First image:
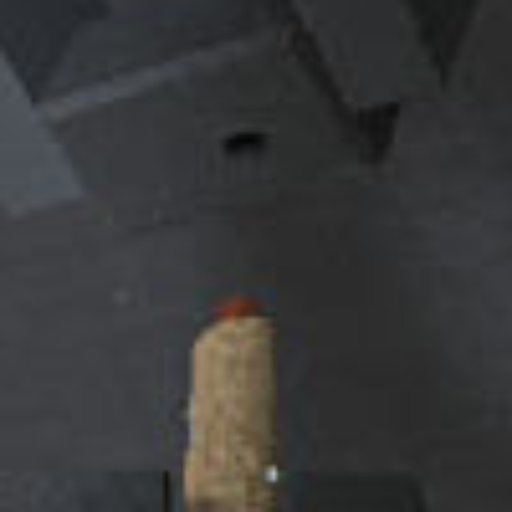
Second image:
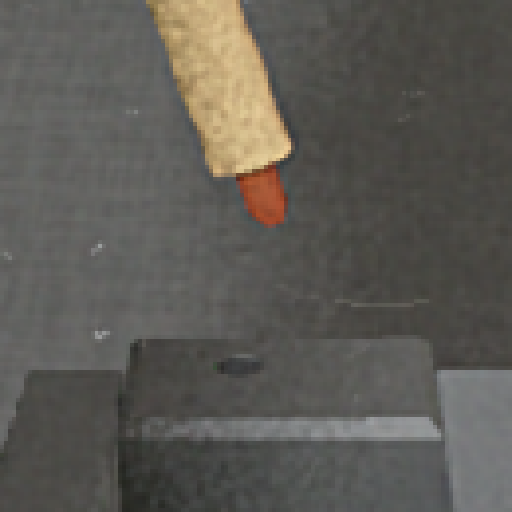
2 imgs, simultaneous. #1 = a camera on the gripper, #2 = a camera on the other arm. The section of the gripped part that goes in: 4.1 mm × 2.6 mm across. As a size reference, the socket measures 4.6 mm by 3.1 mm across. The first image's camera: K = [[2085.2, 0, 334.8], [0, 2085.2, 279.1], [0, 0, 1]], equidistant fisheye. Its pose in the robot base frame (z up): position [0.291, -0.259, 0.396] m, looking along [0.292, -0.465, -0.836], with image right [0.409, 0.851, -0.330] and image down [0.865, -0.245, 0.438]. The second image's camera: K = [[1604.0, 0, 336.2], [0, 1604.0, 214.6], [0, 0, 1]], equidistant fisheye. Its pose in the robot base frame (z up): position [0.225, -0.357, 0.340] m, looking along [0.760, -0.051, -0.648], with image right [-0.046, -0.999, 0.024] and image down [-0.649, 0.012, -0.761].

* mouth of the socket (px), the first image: x=246, y=148
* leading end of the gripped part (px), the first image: x=236, y=303
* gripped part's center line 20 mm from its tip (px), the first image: x=232, y=423
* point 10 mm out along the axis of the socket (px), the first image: x=218, y=212
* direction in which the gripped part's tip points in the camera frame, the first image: [-0.03, -0.50, 0.86]
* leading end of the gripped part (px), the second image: x=273, y=222
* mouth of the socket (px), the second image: x=238, y=365
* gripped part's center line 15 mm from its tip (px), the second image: x=226, y=91
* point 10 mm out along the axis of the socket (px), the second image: x=236, y=275
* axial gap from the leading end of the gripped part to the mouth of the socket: 11 mm
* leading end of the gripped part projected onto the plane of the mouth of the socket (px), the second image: x=274, y=315
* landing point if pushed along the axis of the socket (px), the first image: x=264, y=233

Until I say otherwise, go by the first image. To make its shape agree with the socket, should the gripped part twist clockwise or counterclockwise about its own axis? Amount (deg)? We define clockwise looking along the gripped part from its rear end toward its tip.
Unclear from this view: probably between 15 degrees clockwise and 14 degrees counterclockwise. I'd look again from closer, or from another side.

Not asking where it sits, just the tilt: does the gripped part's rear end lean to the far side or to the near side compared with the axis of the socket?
near side

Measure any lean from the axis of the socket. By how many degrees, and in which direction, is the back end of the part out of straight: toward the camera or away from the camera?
15°, toward the camera

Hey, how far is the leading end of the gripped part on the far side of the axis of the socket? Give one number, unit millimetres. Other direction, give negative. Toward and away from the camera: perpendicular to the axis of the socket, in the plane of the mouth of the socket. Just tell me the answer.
9

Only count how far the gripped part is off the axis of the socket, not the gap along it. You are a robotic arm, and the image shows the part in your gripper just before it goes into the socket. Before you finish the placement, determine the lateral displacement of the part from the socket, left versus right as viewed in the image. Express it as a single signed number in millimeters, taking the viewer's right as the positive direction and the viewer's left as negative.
+5 mm

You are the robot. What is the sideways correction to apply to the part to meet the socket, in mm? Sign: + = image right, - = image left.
-5 mm
